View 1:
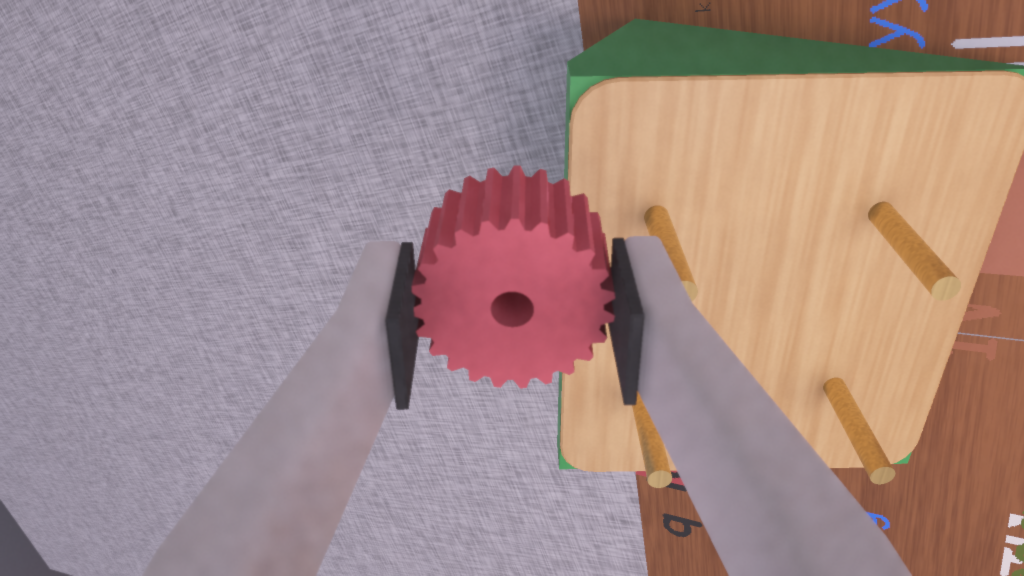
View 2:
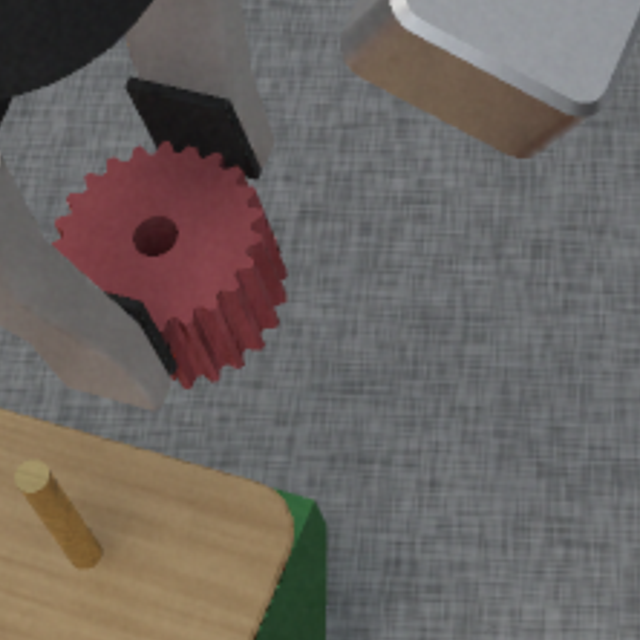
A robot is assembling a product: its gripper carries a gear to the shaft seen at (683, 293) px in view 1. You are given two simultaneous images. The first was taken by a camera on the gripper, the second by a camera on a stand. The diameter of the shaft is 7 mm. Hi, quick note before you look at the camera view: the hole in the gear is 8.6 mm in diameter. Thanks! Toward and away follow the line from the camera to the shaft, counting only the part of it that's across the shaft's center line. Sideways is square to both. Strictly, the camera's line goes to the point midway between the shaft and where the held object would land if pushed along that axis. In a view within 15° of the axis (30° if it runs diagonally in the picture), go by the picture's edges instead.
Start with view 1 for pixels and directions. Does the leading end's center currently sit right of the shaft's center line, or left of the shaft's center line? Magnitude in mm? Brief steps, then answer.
Leading end at (514, 249), shaft at (683, 293)
Gap along the axis ≈ 7.8 mm
Pushed straight on, it lands at (514, 232)
Its miss has a component of 153.4 px left
Scale that way ≈ 4.27 px/mm
Offset = 153.4 / 4.27 = 35.9 mm
Answer: Left, 35.9 mm
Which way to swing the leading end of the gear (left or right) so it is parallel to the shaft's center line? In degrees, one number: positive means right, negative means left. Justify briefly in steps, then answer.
Leading end at (514, 249)
20 mm back along its center line: (512, 299)
If it were straight, that would be at (516, 299)
The difference has a component of 3.5 px left
At about 4.95 px/mm, that's 3.5 / 4.95 = 0.7 mm
Its back end leans asin(0.7 / 20) = 2° that way, so its leading end points right
Answer: -2
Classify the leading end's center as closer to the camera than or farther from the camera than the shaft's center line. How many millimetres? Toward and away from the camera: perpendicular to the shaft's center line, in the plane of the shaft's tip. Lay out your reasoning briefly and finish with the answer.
View 1: leading end at (514, 249), shaft at (683, 293)
View 2: leading end at (183, 296), shaft at (32, 476)
Let g be the gap along the axis, d the offset away from view 1's camera, and s the offset to the right in view 1
s ≈ -35.9 mm
In view 1 it looks -21.0 mm out along the axis: 0.58 g + 0.8 d + 0.13 s = -21.0
In view 2 it looks 43.4 mm across the axis (right is positive): -0.74 d - 0.67 s = 43.4
Solving: g = 7.9 mm, d = -26.1 mm
Answer: Closer, 26.1 mm
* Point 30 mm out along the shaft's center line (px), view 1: (710, 371)
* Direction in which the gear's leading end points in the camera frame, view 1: [0.03, -0.55, 0.84]
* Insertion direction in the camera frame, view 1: [-0.01, -0.54, 0.84]
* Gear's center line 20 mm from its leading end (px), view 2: (159, 245)
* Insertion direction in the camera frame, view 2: [0.33, 0.36, 0.87]
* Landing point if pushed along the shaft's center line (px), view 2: (193, 314)
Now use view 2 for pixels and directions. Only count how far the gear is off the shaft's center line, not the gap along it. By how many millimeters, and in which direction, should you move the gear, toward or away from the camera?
12.1 mm toward the camera
